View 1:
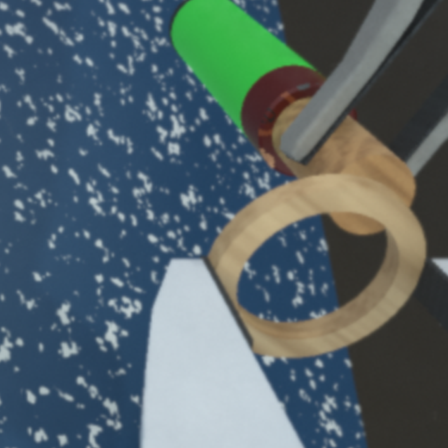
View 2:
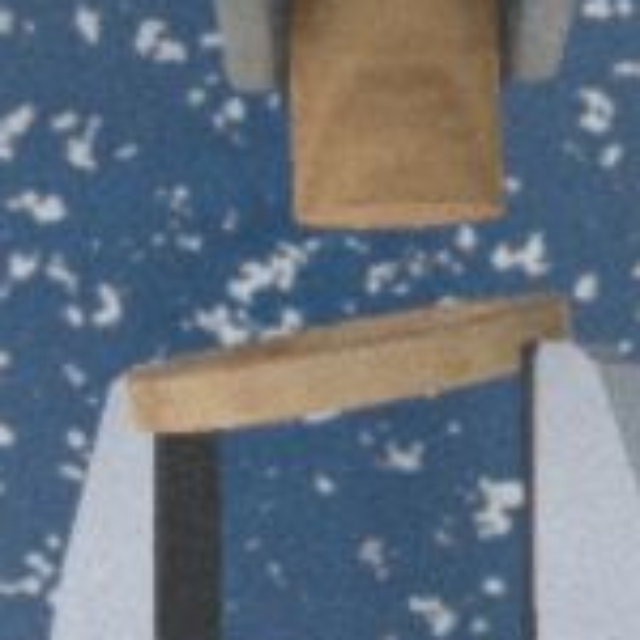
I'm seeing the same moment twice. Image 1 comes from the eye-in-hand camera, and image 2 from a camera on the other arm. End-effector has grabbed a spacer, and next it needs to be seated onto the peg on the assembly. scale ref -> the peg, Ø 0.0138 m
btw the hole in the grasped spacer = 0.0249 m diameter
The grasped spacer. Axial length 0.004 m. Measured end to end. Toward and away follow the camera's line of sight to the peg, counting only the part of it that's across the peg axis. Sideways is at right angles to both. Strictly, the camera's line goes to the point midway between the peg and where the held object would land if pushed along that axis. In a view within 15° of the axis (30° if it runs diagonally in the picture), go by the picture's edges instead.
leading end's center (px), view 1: (307, 262)
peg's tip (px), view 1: (371, 195)
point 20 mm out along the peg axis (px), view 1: (431, 255)
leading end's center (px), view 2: (344, 333)
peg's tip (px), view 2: (399, 216)
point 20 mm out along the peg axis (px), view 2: (411, 515)
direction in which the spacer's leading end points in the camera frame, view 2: [-0.18, -0.98, -0.11]
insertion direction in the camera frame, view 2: [-0.04, -1.00, 0.00]
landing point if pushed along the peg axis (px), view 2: (340, 238)
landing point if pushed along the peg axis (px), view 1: (292, 241)
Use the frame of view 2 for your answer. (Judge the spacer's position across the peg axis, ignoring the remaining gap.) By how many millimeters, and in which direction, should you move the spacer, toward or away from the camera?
13 mm toward the camera
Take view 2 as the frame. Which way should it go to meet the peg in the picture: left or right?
Right
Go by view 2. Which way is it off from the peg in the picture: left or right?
Left
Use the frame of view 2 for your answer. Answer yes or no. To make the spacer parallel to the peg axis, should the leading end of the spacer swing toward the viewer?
no
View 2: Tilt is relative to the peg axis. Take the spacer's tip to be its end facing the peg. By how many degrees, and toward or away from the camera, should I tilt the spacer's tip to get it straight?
6.1 degrees, away from the camera.
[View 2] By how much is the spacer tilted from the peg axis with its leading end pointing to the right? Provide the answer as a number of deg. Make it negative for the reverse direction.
-8.2
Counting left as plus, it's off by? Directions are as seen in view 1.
14 mm
